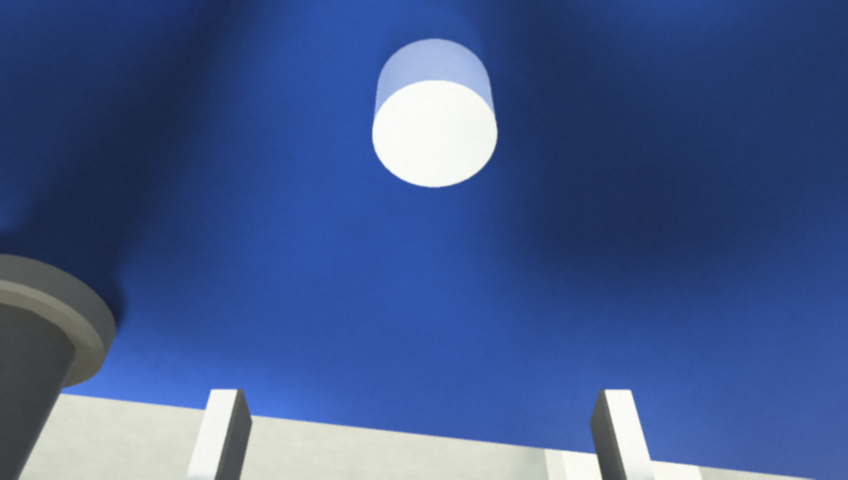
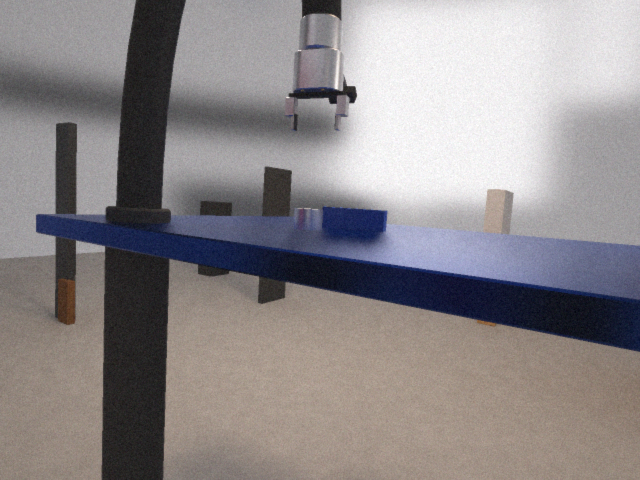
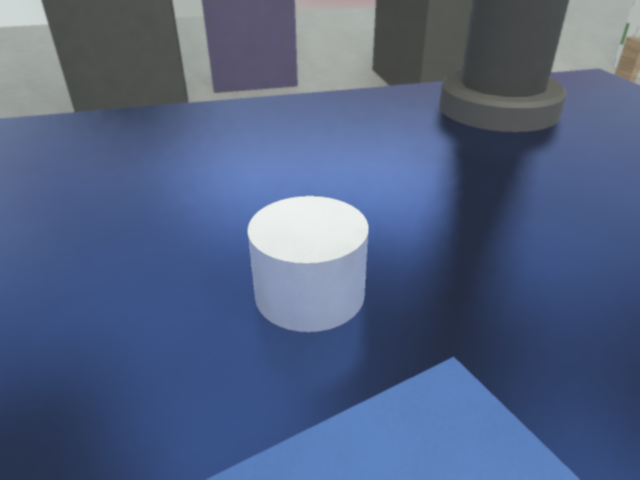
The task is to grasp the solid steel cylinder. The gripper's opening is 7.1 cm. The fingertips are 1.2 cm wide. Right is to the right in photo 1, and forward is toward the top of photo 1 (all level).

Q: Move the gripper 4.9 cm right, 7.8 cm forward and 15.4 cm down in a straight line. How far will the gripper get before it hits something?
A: About 14.5 cm
